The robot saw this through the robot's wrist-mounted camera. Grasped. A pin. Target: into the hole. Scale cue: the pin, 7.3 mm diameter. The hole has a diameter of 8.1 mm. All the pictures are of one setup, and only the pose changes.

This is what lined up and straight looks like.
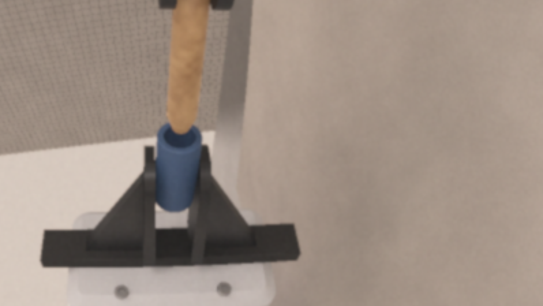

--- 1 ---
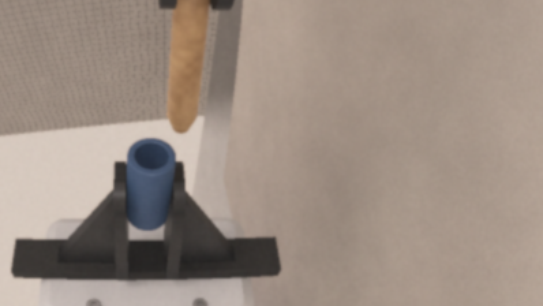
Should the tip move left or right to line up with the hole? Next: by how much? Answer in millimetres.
6 mm left
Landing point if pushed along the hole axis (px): (180, 128)

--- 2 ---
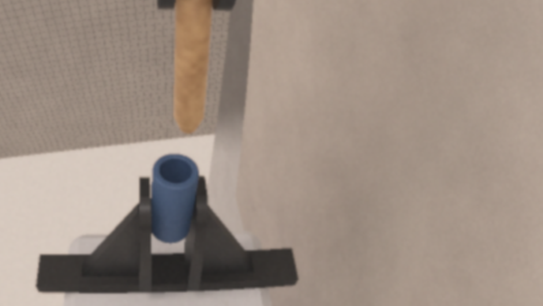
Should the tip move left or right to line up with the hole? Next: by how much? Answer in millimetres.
2 mm left
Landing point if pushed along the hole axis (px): (185, 145)

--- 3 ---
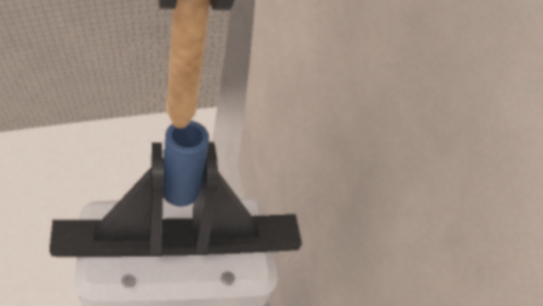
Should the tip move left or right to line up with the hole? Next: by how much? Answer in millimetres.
2 mm right
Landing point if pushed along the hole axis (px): (178, 134)

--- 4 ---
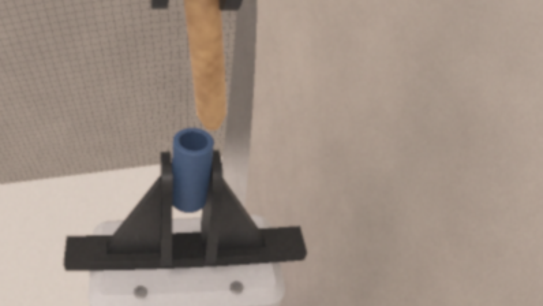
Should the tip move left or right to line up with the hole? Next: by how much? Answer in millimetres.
5 mm left
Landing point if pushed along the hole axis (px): (208, 160)
